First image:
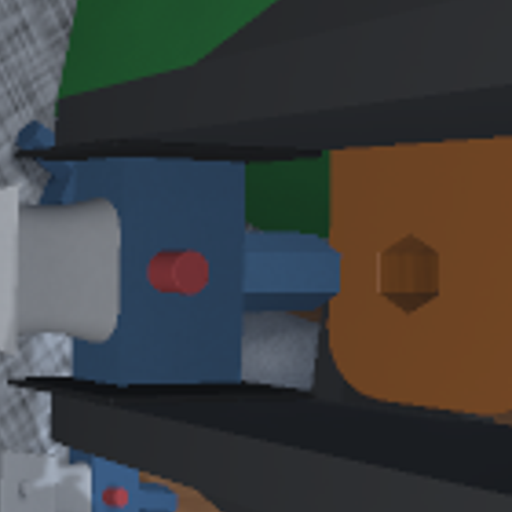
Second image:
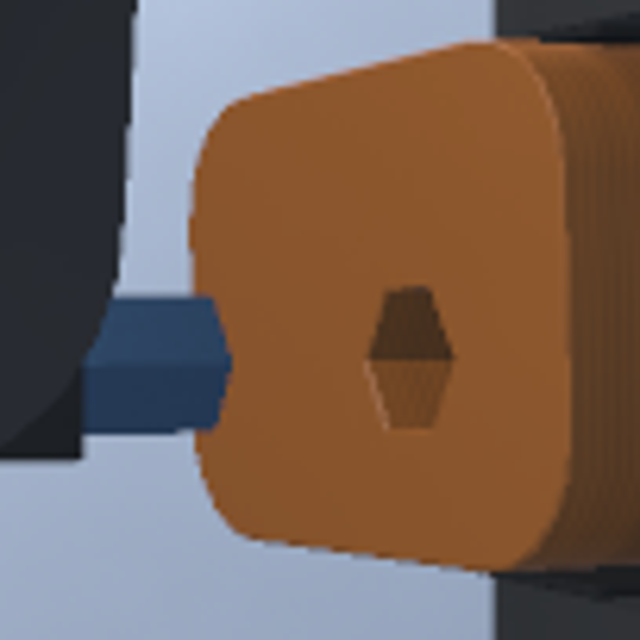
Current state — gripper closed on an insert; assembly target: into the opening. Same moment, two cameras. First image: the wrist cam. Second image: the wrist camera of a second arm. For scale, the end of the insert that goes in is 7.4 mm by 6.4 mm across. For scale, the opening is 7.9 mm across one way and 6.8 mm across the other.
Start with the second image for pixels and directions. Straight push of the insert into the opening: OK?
Yes. It's lined up and straight, so guide it straight in.
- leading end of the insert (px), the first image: x=315, y=272
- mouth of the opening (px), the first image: x=406, y=273
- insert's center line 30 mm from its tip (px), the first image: x=44, y=269
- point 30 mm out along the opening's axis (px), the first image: x=153, y=270
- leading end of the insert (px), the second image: x=197, y=363
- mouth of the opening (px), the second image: x=406, y=360
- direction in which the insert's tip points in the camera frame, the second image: [0.92, 0.00, 0.38]
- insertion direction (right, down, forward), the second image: [0.92, 0.00, 0.38]
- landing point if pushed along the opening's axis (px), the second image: x=406, y=360
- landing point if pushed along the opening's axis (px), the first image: x=406, y=273
